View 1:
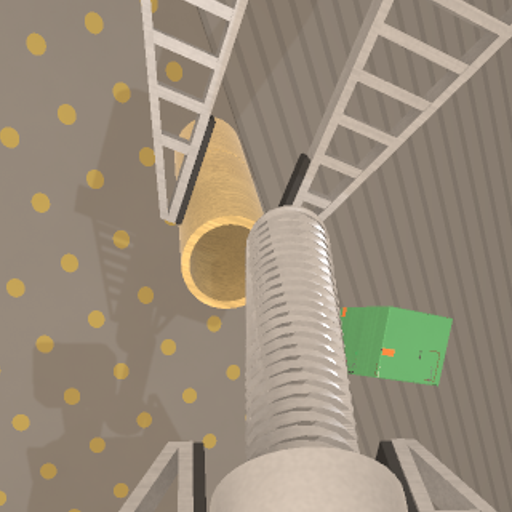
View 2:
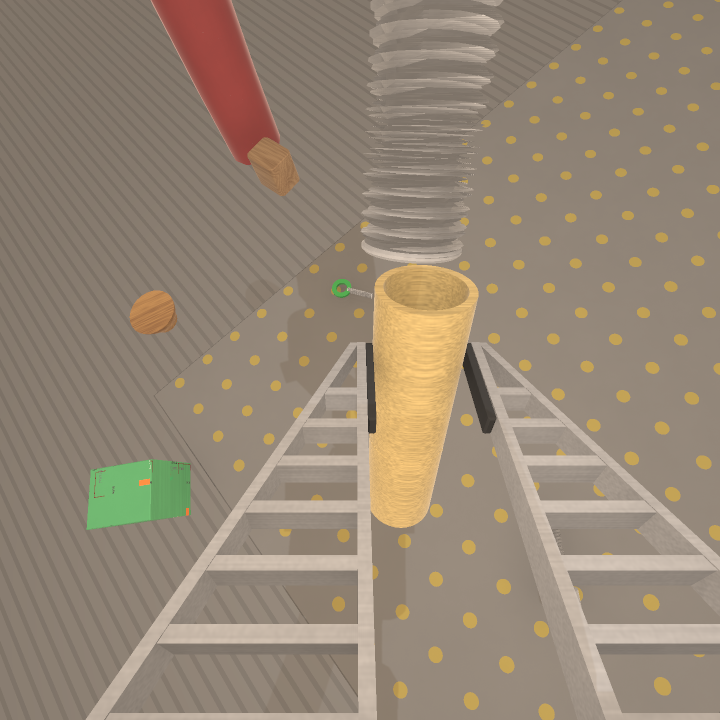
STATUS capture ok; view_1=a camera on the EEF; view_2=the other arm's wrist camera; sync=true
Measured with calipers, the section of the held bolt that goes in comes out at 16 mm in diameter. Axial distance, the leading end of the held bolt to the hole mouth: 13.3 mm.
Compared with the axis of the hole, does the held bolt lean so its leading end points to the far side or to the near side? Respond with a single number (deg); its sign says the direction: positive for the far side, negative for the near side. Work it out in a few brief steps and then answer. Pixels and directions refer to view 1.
If it were straight, the held bolt would be seen about 24° from end-on
It's seen about 31° from end-on
Its rear end leans 31 - 24 = 7° to the far side, so its leading end points to the near side
Final answer: -7

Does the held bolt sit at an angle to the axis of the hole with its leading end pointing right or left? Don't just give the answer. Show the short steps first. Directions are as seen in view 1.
Leading end at [287, 243]
50 mm back along its center line: [300, 437]
If it were straight, that would be at [343, 396]
The difference has a component of 51.4 px left
At about 7.43 px/mm, that's 51.4 / 7.43 = 6.9 mm
Its rear end leans asin(6.9 / 50) = 8° that way, so its leading end points right
Final answer: right

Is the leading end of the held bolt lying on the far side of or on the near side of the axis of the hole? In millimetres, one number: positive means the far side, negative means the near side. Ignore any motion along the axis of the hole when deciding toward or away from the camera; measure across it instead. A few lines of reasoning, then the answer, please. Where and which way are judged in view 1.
View 1: leading end at [287, 243], hole at [228, 264]
View 2: leading end at [410, 250], hole at [425, 287]
Let g be the gap along the axis, d the offset away from view 1's camera, and s the offset to the right in view 1
s ≈ 12.4 mm
In view 1 it looks -1.3 mm out along the axis: 0.41 g + 0.9 d - 0.09 s = -1.3
In view 2 it looks 5.3 mm out along the axis: 0.88 g + 0.3 d - 0.36 s = 5.3
Solving: g = 13.2 mm, d = -6.2 mm
Final answer: -6.2
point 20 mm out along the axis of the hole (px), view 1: [237, 309]
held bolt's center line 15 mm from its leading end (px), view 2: [422, 138]
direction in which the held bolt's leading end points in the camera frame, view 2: [-0.04, 0.86, 0.50]
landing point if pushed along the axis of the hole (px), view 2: [403, 322]
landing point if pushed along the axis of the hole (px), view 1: [277, 217]

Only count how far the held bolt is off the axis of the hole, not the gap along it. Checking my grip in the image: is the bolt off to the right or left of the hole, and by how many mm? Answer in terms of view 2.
Left, 3.4 mm

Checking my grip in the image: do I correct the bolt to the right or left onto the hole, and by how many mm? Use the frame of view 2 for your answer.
Right, 3.4 mm

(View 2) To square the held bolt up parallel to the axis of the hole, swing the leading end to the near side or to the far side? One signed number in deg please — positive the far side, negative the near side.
10

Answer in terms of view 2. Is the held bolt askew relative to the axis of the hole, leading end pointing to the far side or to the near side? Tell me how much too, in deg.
10° to the near side
